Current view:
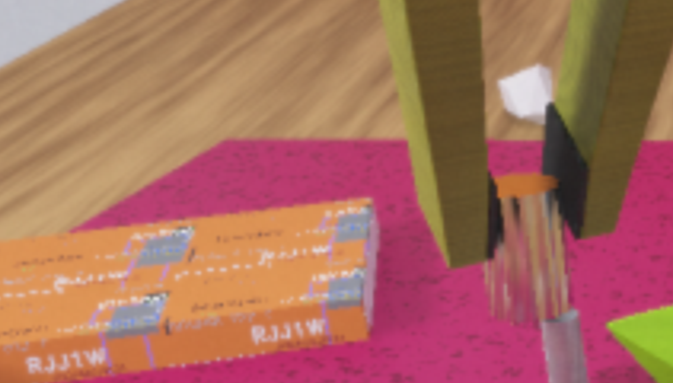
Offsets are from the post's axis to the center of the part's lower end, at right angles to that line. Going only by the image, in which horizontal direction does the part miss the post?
Leftward
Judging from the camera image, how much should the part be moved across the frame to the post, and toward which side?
4.6 mm toward the right
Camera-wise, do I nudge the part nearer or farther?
farther
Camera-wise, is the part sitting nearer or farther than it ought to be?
nearer
